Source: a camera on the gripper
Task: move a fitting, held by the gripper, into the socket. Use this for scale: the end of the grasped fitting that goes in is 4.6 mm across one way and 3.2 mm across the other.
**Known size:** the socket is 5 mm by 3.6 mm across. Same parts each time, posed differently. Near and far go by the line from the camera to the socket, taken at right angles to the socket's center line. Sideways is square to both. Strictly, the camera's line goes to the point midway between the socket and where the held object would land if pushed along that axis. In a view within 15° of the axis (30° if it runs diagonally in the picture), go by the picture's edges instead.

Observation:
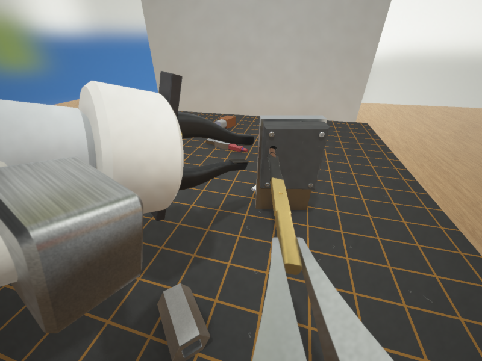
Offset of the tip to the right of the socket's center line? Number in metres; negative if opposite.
-0.0014
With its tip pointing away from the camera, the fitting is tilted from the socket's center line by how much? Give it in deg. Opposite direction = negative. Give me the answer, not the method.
1
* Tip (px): (271,150)

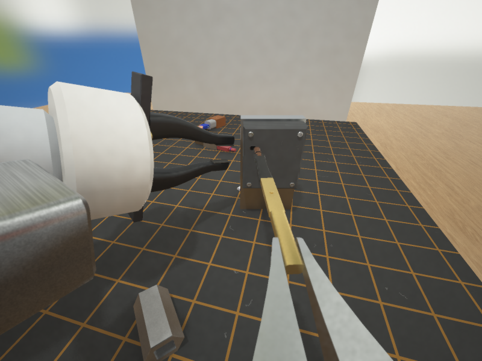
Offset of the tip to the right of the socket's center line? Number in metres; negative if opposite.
0.0028
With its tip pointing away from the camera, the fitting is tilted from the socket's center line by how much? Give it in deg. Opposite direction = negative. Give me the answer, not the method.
-1
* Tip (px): (256,148)

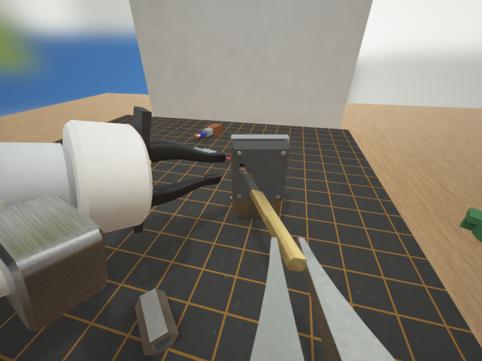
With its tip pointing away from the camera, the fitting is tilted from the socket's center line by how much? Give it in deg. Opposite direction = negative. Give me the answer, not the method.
10
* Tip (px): (242,169)

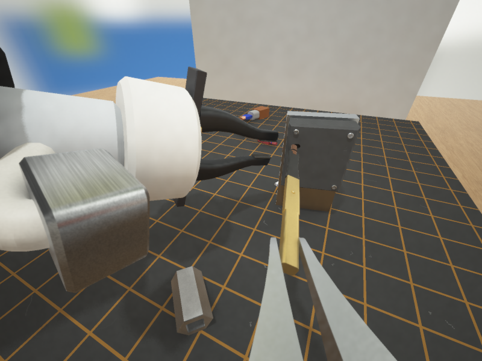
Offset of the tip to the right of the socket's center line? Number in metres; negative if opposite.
-0.0020
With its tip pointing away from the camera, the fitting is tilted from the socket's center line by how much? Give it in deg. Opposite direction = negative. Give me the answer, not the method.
1
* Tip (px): (293,146)

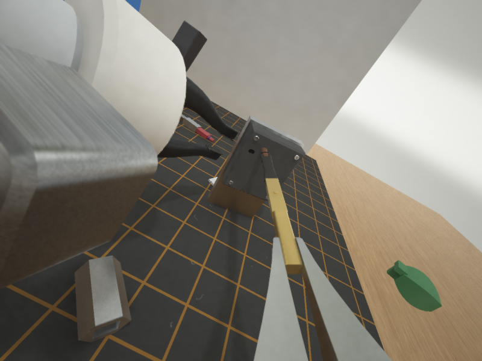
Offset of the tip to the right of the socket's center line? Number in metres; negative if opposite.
0.0096
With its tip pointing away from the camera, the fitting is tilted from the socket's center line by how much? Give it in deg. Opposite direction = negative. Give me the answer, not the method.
2
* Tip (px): (263,149)

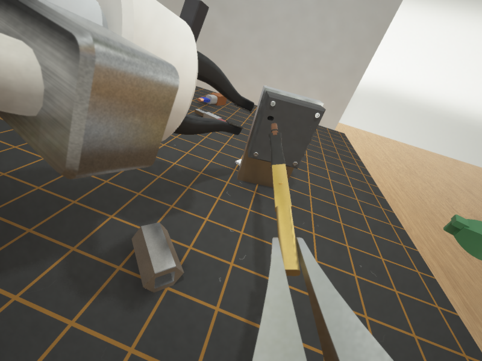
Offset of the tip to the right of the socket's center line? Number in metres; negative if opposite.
0.0005
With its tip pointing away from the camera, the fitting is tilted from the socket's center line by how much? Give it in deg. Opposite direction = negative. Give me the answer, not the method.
-8
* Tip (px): (273,125)
